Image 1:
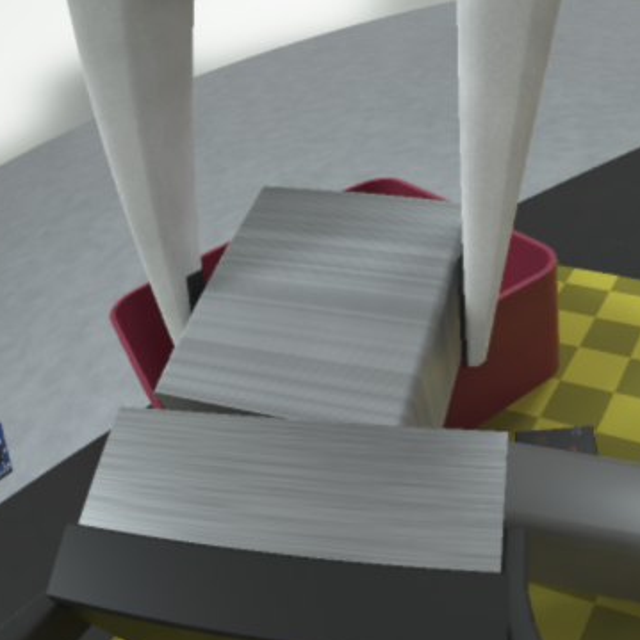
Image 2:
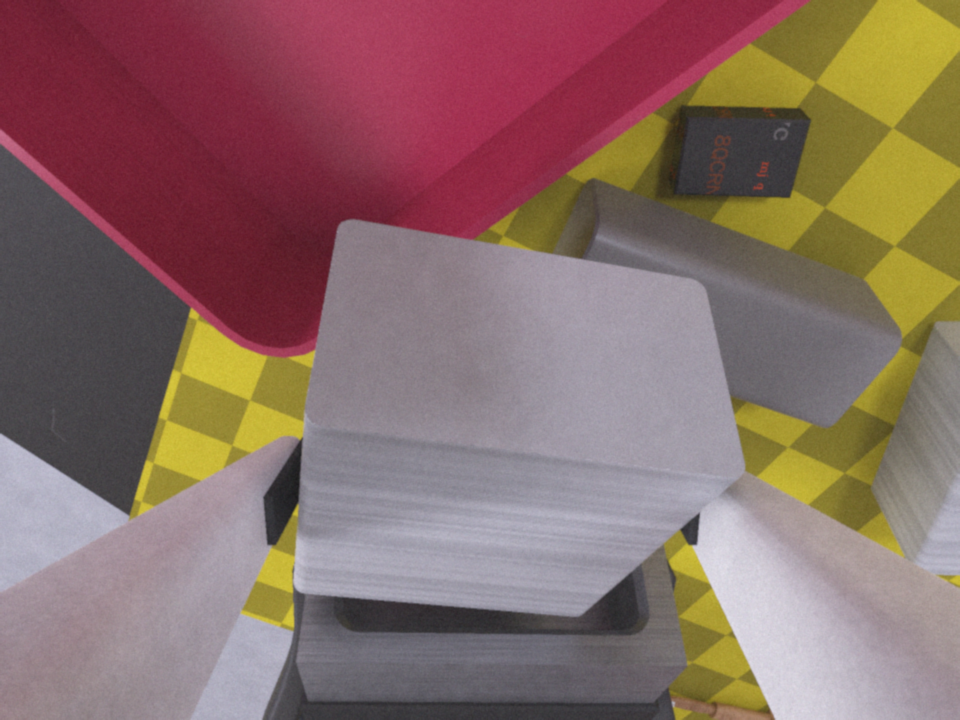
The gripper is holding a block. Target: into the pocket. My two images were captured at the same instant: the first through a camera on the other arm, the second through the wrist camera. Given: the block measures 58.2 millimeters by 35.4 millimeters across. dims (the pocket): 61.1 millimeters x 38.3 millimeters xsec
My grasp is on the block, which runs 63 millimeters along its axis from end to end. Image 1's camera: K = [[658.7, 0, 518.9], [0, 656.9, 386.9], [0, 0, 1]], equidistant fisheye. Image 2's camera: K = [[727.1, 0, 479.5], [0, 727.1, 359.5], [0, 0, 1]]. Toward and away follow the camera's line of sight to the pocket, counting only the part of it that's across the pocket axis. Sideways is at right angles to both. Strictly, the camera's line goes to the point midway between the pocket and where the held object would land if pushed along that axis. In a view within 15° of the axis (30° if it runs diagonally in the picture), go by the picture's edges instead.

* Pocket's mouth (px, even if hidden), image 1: (326, 485)
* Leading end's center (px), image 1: (289, 451)
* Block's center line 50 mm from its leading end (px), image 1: (356, 277)
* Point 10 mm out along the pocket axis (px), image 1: (334, 444)
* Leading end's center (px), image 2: (448, 519)
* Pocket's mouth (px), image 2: (492, 537)
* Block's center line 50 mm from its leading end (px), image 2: (509, 391)
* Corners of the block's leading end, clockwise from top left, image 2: (318, 428), (575, 460), (586, 617), (291, 592)
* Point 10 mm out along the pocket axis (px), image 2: (496, 514)
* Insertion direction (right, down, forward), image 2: [-0.09, 0.65, 0.76]
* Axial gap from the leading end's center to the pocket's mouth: 7 mm
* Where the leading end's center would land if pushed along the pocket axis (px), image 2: (446, 536)
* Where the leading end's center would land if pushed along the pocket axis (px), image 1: (282, 481)

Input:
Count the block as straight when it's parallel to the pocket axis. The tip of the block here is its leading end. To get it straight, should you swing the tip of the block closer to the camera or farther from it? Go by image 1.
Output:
closer

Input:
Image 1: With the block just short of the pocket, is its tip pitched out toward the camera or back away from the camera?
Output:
Back away from the camera

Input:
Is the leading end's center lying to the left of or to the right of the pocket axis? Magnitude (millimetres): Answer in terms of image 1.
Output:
Left, 9 mm

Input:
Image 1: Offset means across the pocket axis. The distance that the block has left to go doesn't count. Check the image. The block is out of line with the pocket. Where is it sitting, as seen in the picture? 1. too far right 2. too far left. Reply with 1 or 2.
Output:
2

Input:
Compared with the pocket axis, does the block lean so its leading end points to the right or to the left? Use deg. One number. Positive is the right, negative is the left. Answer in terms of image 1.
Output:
-6

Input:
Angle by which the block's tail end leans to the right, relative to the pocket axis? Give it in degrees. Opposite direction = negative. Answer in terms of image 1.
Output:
6

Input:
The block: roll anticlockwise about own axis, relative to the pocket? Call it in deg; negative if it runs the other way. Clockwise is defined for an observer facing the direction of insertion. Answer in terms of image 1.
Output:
-1

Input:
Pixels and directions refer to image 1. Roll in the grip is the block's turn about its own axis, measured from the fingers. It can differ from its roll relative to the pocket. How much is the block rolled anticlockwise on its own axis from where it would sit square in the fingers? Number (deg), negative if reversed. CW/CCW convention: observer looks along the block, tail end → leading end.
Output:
-1

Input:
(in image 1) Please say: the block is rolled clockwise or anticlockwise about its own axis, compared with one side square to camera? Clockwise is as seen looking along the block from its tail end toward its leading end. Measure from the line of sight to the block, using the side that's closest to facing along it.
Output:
Clockwise
